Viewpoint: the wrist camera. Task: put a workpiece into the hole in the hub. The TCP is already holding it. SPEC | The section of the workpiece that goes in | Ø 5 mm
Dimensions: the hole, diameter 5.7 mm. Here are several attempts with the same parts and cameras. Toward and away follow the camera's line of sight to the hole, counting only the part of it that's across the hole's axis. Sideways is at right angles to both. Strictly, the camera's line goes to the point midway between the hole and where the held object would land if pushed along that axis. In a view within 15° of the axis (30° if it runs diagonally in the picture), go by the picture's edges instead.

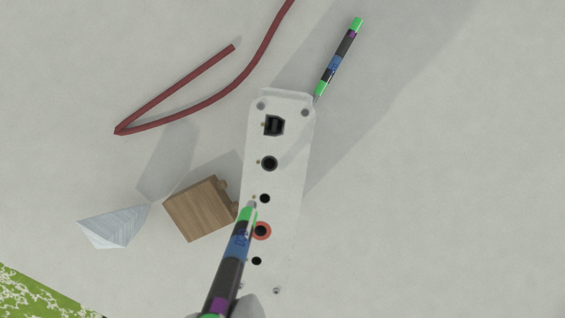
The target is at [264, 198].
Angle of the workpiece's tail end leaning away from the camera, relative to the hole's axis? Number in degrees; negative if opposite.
1.4

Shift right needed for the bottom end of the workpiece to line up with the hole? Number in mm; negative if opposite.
5

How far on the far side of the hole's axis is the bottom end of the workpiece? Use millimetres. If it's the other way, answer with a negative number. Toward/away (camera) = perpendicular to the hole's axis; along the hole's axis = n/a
0
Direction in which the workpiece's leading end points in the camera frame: [0.03, -0.28, 0.96]

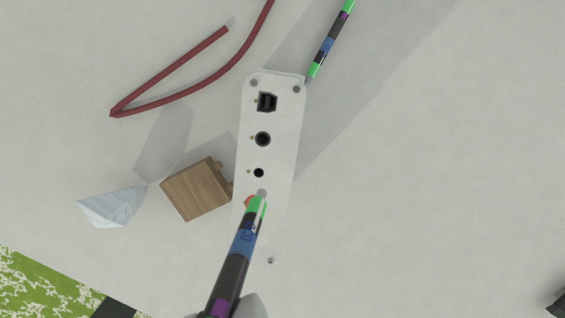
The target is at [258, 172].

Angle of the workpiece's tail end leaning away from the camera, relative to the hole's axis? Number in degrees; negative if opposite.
6.2

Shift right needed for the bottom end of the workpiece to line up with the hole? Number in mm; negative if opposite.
-4

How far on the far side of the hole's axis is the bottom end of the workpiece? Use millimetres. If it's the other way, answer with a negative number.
1
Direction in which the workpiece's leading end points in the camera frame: [0.10, -0.38, 0.92]

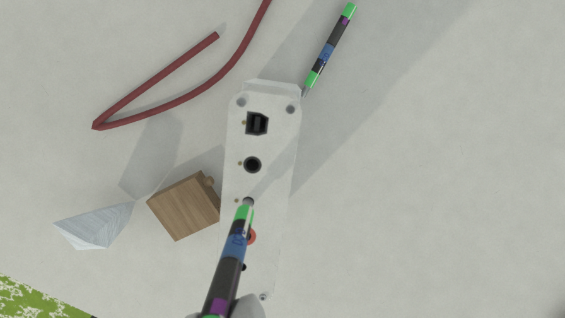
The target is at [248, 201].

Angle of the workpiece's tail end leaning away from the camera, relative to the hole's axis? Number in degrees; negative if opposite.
0.0

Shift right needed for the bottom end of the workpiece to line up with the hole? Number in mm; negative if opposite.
0

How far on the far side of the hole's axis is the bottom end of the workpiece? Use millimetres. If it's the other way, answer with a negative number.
0
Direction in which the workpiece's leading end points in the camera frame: [0.00, -0.30, 0.95]

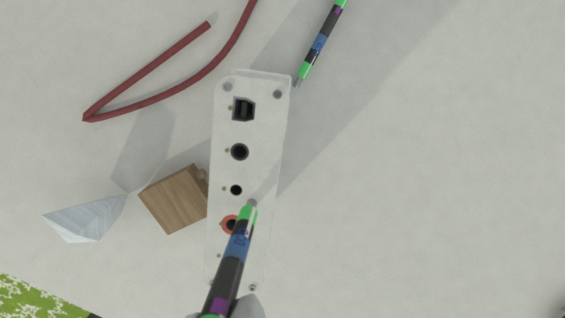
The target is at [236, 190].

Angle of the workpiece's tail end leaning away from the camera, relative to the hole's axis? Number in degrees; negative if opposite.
-0.1

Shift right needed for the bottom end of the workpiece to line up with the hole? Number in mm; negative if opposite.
-9

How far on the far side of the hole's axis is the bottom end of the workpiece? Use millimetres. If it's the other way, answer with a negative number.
4
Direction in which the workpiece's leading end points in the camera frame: [0.03, -0.29, 0.96]

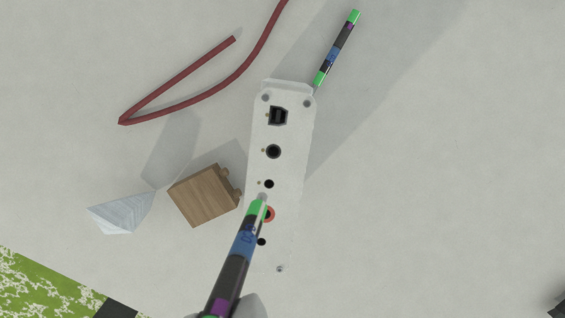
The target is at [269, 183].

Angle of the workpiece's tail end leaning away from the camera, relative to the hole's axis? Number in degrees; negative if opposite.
4.1

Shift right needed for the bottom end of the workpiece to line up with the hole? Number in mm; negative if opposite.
2

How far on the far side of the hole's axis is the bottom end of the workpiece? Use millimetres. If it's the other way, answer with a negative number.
-3
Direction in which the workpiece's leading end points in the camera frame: [0.11, -0.35, 0.93]

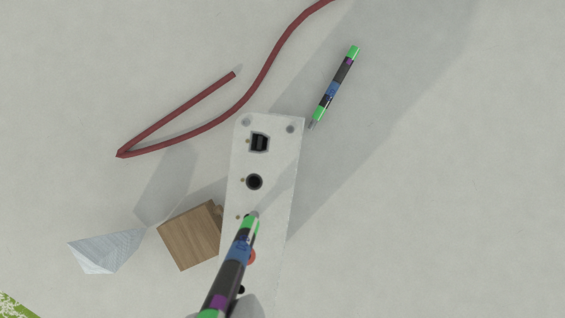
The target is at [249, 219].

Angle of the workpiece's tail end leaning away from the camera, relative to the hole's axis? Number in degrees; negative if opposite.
1.9

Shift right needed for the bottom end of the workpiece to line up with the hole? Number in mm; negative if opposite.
-1

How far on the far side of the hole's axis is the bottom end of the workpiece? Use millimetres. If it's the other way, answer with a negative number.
-4
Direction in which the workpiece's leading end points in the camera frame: [0.05, -0.18, 0.98]

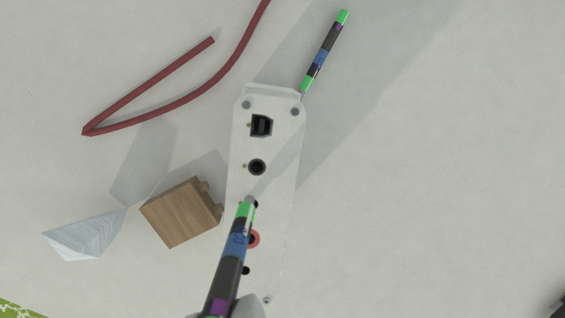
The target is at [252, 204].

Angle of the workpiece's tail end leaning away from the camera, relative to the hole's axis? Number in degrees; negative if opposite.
3.4

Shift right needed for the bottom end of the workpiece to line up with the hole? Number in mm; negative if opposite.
2

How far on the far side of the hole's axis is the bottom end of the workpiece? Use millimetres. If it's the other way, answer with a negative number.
-3
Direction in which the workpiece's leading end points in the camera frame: [0.01, -0.33, 0.94]

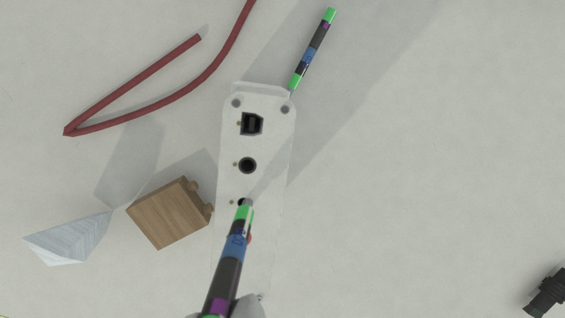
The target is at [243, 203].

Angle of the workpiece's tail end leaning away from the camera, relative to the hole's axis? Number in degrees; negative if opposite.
1.5

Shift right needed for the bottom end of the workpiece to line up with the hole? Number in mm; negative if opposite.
-2

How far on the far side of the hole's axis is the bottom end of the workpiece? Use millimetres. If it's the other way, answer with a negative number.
-1
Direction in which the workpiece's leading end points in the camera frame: [0.00, -0.30, 0.95]
